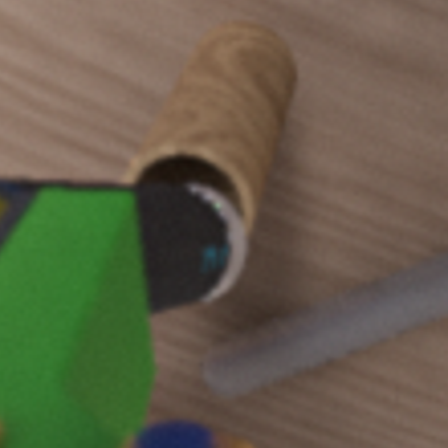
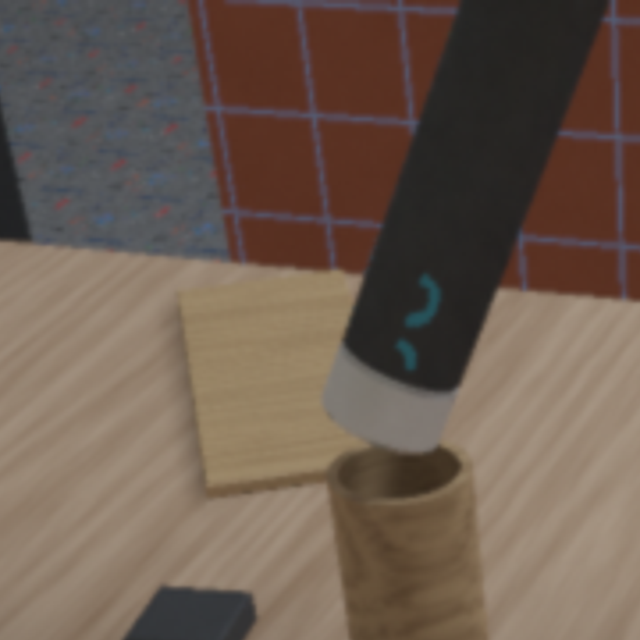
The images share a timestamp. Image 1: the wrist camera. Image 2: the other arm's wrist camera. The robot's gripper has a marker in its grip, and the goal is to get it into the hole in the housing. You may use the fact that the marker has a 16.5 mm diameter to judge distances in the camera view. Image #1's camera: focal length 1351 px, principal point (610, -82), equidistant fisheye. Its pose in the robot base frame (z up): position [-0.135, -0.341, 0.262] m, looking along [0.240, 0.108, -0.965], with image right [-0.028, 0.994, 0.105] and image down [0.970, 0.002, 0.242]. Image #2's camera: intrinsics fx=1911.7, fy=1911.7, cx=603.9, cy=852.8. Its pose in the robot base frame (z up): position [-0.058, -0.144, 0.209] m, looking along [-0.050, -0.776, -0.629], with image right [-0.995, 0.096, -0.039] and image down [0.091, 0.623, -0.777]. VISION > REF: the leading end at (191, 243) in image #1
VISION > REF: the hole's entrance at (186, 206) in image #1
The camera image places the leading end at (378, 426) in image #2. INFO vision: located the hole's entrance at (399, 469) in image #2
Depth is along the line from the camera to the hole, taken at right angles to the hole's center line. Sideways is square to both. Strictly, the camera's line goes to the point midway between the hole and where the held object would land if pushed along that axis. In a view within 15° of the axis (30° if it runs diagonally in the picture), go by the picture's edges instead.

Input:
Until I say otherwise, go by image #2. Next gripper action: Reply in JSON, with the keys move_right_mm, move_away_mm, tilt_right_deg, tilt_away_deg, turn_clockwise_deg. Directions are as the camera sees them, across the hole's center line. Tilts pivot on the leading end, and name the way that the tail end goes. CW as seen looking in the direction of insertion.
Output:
{"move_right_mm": 2.2, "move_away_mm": 1.8, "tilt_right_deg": -26, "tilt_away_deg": -3, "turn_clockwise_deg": 0}
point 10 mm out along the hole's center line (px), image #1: (173, 238)
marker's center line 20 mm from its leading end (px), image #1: (149, 248)
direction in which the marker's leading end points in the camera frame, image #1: [-0.04, 0.20, 0.98]
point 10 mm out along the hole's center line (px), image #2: (391, 401)
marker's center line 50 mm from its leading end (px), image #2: (514, 56)
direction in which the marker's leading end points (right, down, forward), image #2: [-0.39, 0.78, 0.49]
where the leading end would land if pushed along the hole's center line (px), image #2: (384, 477)
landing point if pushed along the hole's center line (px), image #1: (200, 219)
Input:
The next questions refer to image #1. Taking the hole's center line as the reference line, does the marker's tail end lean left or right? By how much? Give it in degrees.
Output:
left, 14°
